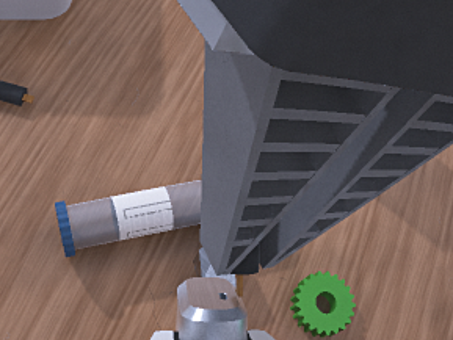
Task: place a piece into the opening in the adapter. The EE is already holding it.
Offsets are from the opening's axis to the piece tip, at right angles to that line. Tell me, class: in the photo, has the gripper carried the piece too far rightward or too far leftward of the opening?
It has carried it too far rightward.
